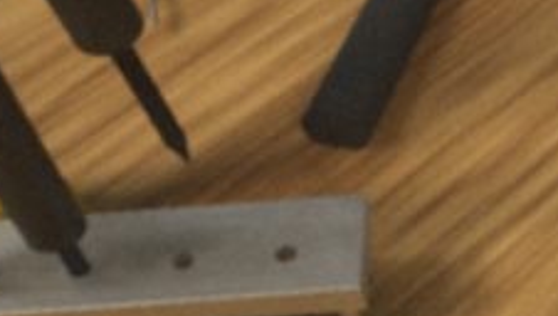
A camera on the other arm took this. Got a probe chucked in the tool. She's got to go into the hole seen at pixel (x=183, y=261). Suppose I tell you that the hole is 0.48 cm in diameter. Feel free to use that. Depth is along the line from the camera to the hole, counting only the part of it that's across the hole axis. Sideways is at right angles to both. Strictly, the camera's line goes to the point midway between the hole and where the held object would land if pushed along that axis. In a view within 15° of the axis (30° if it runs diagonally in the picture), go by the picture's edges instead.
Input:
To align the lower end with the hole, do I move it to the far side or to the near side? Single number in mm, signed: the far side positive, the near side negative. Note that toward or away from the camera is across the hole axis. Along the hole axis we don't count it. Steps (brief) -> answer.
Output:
Lower end at (189, 162), hole at (183, 261)
Gap along the axis ≈ 23.2 mm
Pushed straight in, it lands at (224, 242)
Its miss has a component of 3.0 px to the far side
Scale that way ≈ 3.27 px/mm
Offset = 3.0 / 3.27 = 0.9 mm
Answer: -0.9
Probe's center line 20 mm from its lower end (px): (145, 90)
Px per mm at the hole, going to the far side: 3.3
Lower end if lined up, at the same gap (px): (143, 182)
